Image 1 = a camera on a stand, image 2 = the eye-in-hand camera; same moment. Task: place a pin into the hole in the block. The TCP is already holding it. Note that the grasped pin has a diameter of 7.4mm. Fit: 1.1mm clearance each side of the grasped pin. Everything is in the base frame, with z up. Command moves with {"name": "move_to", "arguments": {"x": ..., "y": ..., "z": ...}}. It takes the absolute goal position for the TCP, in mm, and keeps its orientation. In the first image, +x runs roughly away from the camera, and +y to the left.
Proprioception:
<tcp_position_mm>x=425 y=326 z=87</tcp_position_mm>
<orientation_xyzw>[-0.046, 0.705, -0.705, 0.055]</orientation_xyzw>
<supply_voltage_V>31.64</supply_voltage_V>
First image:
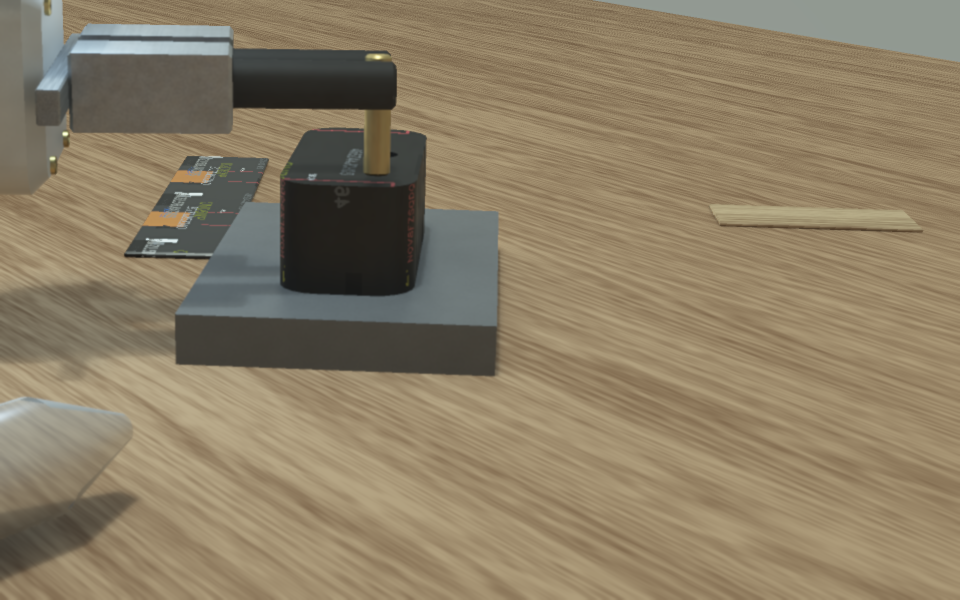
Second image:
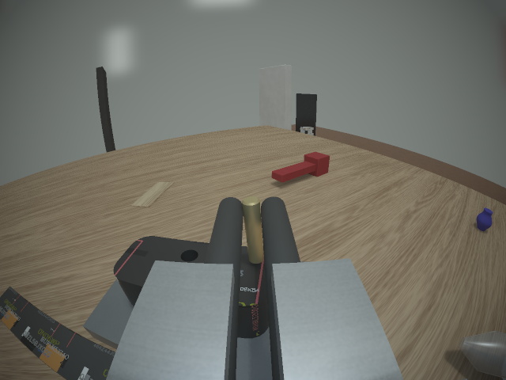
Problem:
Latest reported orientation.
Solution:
[-0.046, 0.705, -0.705, 0.055]

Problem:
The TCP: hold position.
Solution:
{"name": "move_to", "arguments": {"x": 425, "y": 326, "z": 87}}
